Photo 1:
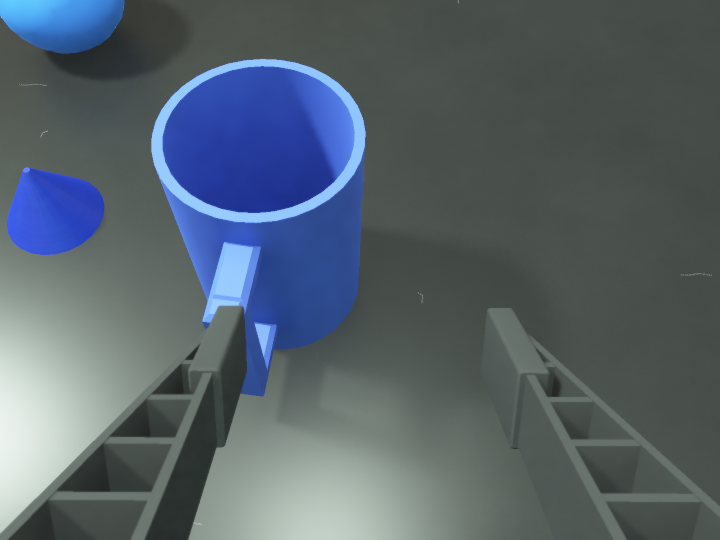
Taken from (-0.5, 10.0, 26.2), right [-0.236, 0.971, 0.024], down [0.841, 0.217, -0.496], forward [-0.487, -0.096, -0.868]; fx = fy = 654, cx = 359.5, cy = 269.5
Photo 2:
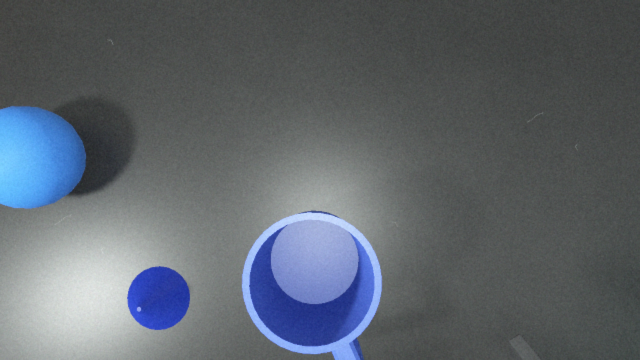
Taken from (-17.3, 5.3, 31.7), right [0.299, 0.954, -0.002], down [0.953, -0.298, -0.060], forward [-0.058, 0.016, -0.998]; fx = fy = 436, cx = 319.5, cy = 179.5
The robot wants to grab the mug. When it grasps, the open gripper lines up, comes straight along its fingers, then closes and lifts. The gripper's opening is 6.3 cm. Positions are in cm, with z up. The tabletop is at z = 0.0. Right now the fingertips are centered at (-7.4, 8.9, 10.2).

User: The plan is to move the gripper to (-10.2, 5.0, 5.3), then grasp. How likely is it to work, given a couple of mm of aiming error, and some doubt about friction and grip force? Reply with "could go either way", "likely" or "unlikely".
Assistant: likely

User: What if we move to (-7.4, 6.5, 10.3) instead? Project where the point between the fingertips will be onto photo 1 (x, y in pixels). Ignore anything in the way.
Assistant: (280, 318)

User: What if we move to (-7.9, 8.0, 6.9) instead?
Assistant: (339, 362)
